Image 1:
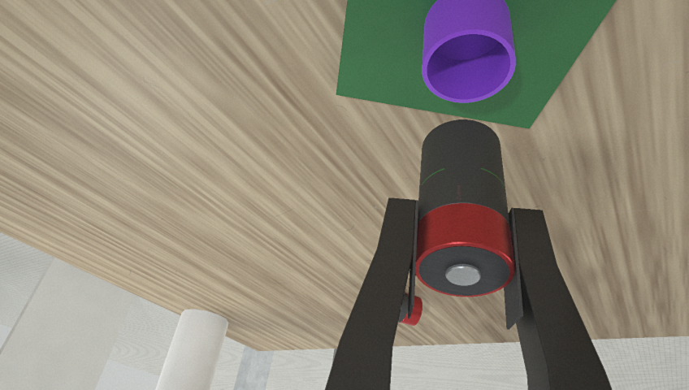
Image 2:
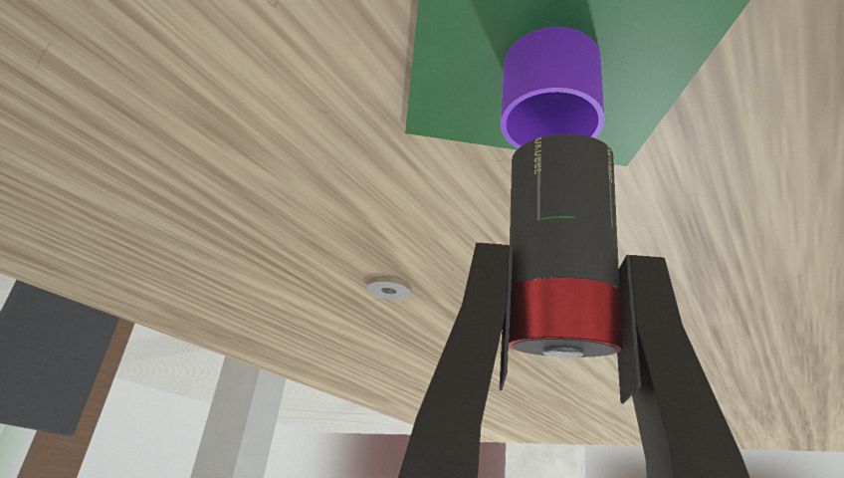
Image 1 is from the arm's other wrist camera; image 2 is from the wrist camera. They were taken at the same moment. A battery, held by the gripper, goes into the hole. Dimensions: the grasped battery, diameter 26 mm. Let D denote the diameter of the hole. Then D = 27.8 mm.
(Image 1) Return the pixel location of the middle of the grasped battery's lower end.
(460, 149)

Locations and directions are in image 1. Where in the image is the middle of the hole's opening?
(467, 69)

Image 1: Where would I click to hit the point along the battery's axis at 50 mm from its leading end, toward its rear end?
(463, 272)

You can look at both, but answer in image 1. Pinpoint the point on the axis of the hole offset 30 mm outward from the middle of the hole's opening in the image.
(469, 133)

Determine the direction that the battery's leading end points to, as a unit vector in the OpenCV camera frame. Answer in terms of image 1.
[0.16, -0.73, 0.66]

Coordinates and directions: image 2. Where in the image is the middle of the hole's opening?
(551, 124)

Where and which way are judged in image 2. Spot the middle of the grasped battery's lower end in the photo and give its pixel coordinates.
(561, 159)

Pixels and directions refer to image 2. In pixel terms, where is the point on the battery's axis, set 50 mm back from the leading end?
(563, 349)

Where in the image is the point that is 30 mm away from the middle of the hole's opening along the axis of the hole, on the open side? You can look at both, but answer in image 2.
(551, 206)

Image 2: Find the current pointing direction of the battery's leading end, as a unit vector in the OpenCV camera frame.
[0.08, -0.94, 0.34]

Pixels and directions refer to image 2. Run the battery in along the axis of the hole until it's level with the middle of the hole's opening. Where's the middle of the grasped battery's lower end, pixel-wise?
(560, 90)

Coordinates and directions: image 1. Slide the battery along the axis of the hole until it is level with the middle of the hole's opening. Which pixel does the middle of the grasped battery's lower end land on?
(459, 100)

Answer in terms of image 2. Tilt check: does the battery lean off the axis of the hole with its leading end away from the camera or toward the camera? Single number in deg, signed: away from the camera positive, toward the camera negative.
-8

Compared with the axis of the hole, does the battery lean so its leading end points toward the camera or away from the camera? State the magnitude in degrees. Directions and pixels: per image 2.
toward, 8°

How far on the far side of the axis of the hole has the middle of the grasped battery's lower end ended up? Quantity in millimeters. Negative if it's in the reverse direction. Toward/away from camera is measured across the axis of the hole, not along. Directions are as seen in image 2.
-14.1

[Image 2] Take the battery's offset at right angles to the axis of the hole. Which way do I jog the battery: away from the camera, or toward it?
away

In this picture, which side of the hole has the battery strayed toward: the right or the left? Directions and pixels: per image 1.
It has strayed toward the left.
